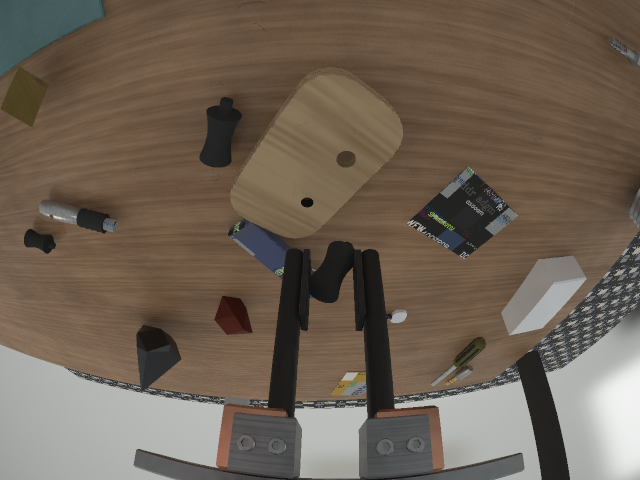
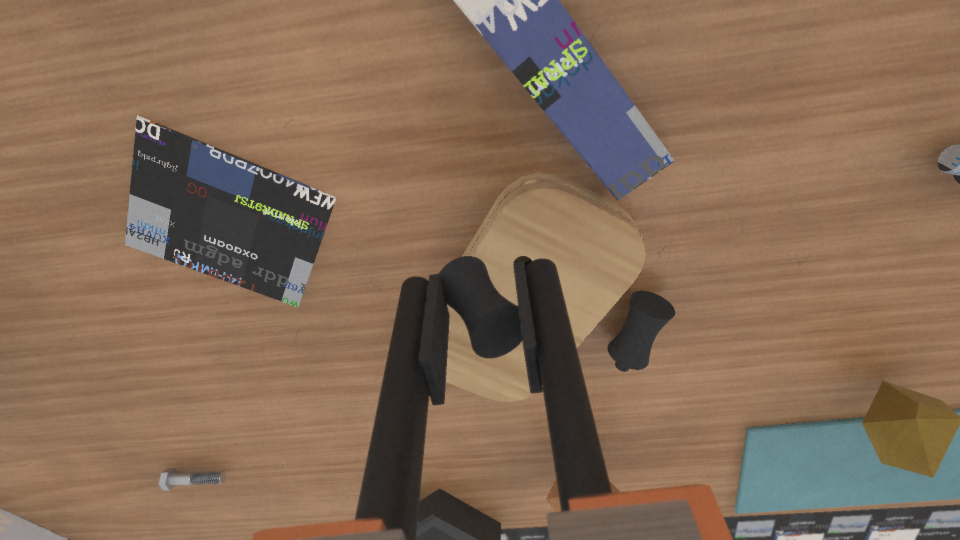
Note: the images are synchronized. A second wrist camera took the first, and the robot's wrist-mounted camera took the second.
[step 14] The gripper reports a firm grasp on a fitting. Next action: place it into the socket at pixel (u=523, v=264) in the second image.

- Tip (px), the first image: (348, 246)
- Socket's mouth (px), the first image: (307, 202)
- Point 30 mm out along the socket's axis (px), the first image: (306, 254)
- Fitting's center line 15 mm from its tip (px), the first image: (333, 269)
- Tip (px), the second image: (452, 268)
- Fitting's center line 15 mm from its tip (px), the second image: (477, 302)
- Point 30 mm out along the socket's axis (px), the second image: (527, 333)
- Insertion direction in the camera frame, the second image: [0.04, -0.55, 0.83]
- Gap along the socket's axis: 16 mm
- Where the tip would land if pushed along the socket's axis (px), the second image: (456, 237)
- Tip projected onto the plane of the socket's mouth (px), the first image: (345, 220)
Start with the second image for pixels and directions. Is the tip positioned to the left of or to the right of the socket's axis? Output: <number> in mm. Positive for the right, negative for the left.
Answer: -19
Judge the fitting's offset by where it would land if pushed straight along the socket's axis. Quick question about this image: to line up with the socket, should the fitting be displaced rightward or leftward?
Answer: It should be displaced rightward.
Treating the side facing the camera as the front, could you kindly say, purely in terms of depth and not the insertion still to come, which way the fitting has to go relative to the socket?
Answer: Toward the back
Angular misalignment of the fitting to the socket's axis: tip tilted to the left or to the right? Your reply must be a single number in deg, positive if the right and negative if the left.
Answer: -27
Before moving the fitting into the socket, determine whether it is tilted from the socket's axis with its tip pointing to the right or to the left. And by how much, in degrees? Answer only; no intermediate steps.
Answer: 27 deg left
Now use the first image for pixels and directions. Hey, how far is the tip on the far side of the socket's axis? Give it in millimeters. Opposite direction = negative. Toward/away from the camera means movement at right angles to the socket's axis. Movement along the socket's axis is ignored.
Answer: 12
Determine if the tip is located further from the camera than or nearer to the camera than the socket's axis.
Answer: Further
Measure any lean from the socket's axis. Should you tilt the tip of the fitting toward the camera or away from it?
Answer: toward
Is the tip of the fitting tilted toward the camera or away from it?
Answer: away
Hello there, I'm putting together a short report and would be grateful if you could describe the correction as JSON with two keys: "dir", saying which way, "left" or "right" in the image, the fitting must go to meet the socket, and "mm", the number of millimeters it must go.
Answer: {"dir": "left", "mm": 17}
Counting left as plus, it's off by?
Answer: -17 mm
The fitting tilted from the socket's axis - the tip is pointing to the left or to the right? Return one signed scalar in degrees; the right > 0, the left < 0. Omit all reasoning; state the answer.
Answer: 26
